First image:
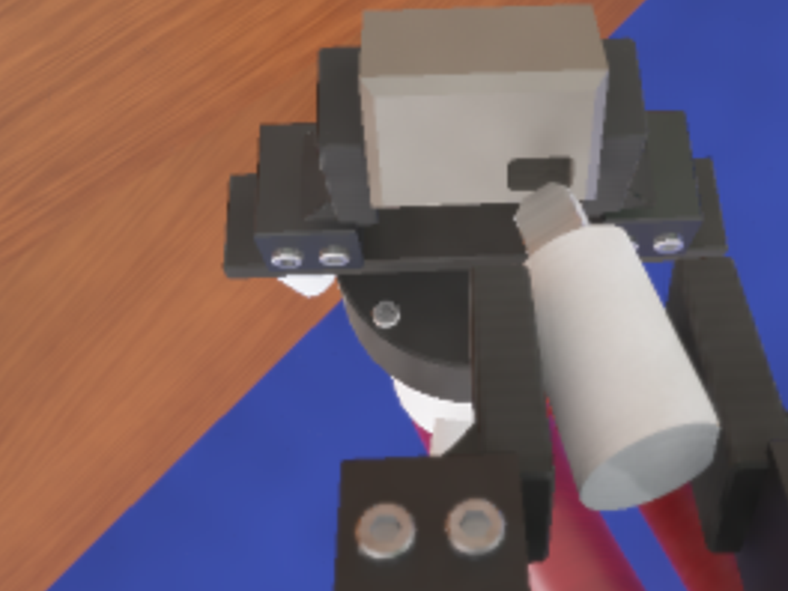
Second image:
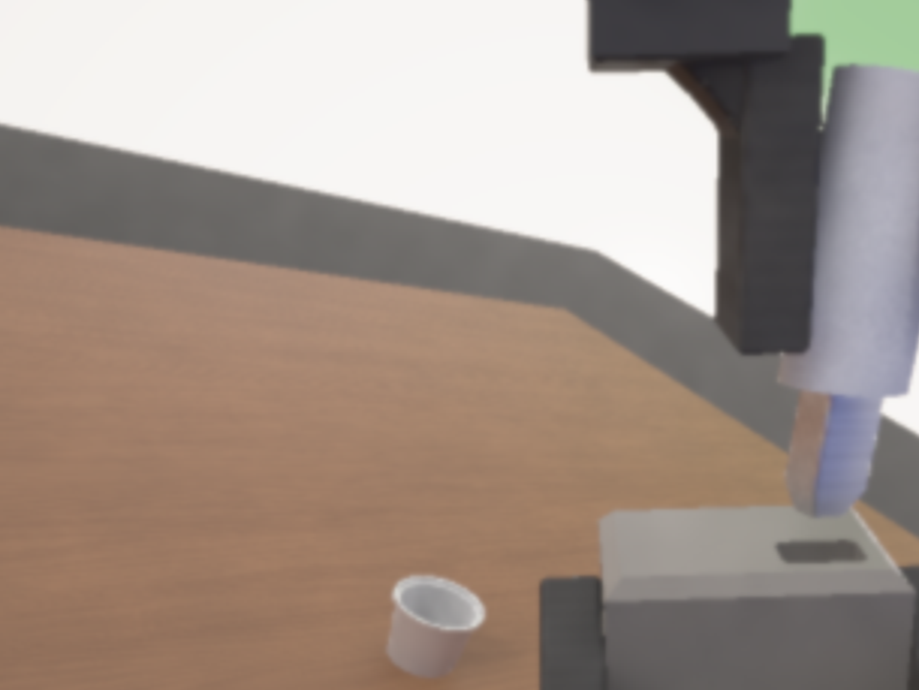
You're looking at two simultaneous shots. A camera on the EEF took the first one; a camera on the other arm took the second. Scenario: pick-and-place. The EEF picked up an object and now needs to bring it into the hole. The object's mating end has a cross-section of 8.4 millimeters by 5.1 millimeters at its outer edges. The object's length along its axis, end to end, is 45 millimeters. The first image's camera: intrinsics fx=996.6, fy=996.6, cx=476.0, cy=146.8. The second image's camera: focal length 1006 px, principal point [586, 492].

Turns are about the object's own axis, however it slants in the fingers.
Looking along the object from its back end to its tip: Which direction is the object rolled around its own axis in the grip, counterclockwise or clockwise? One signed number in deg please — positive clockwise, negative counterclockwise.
-31

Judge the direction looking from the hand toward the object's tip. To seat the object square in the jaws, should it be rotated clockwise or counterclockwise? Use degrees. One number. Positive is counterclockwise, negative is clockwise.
-31

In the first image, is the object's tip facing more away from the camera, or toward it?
Away

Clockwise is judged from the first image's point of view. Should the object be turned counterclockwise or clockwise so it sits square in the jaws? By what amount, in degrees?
31 degrees clockwise
